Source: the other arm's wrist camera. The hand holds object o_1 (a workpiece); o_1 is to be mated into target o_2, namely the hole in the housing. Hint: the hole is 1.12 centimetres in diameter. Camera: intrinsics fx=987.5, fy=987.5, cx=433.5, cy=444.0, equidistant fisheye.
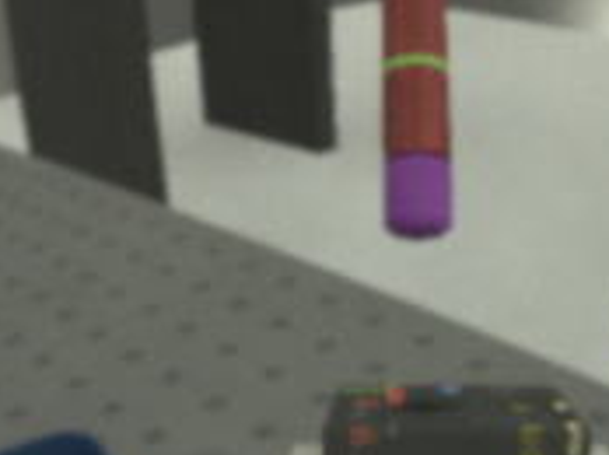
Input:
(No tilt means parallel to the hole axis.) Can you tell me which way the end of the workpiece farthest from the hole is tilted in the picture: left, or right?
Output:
Left
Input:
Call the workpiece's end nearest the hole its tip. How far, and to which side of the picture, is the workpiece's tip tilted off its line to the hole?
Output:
2° to the right
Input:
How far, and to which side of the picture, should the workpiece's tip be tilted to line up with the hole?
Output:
2° to the left
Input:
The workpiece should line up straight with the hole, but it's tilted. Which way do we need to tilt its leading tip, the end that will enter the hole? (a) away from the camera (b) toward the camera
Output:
a
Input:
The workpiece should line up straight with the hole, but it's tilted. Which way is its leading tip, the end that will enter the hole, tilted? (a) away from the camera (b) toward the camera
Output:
b
